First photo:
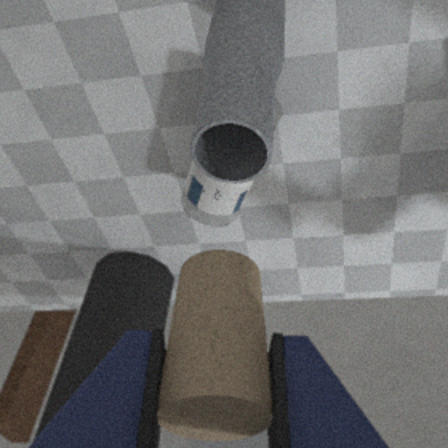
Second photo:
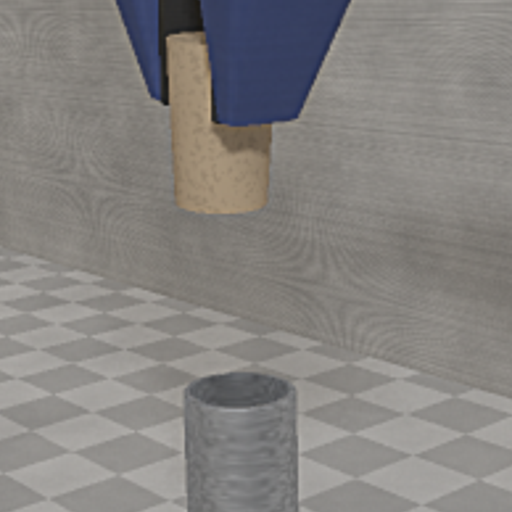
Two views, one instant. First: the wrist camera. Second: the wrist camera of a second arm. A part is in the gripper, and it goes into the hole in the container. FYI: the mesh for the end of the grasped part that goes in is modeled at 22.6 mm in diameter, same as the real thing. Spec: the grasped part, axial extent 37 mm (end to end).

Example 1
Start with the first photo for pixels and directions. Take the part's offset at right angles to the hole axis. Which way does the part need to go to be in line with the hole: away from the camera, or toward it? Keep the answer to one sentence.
It needs to go toward the camera.
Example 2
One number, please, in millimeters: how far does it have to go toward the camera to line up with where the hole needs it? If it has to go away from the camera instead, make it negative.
+3.7 mm
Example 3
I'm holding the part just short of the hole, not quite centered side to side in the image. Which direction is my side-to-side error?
Rightward.
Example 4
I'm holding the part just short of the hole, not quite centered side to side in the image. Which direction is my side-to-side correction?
Leftward.
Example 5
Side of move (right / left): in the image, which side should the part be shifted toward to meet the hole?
Left
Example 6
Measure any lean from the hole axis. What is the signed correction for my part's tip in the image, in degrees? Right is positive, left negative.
4°
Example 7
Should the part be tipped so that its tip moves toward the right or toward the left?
Its tip should move toward the right.
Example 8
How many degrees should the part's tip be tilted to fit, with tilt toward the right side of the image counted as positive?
4°
